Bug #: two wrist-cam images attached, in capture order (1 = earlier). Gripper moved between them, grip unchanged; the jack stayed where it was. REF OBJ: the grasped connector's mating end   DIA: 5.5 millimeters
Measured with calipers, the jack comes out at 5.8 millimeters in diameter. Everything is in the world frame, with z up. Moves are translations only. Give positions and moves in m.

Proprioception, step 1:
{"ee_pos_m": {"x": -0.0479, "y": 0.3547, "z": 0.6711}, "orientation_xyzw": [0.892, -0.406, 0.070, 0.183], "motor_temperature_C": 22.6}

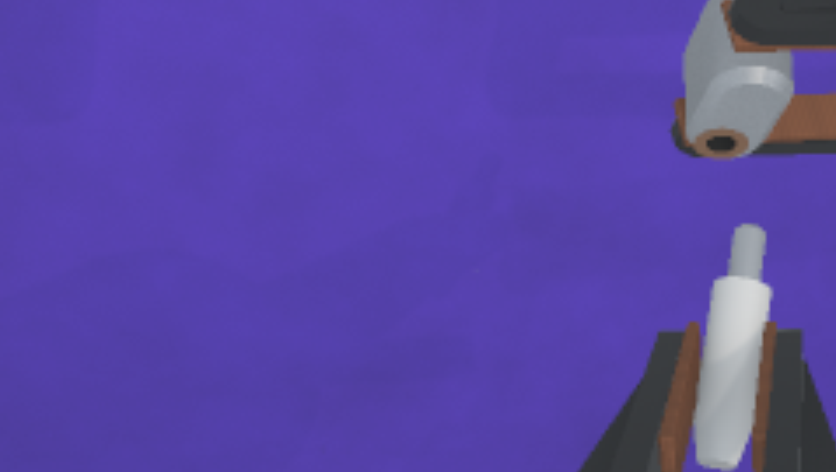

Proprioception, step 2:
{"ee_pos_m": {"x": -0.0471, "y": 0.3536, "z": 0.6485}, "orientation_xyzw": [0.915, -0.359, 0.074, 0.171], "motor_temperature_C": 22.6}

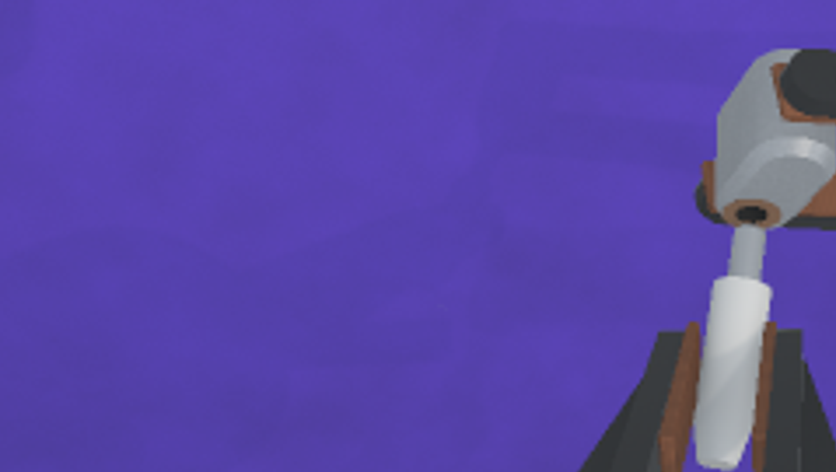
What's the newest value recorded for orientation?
[0.915, -0.359, 0.074, 0.171]

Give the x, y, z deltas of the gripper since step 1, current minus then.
{"x": 0.0008, "y": -0.0011, "z": -0.0226}

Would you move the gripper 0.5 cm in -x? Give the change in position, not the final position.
{"x": -0.0050, "y": 0.0000, "z": 0.0000}
